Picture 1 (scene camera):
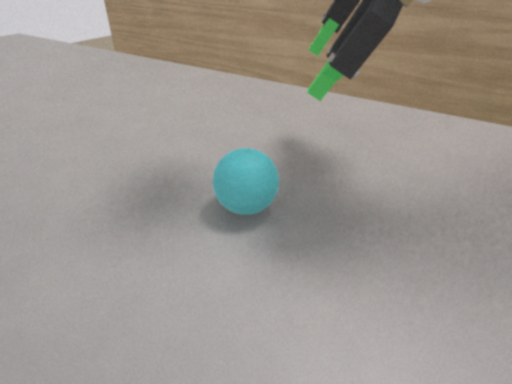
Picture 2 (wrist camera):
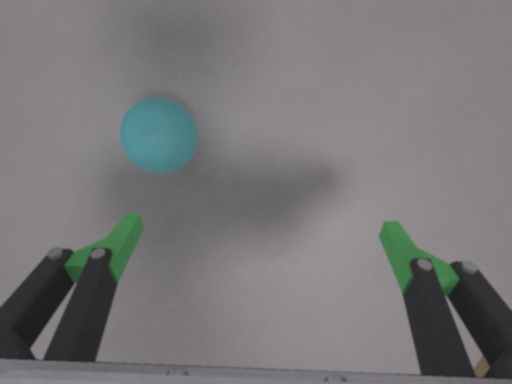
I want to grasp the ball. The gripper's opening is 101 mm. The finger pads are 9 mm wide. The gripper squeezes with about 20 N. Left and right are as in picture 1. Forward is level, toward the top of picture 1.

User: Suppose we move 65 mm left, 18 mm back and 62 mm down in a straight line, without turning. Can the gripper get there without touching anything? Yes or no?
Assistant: No
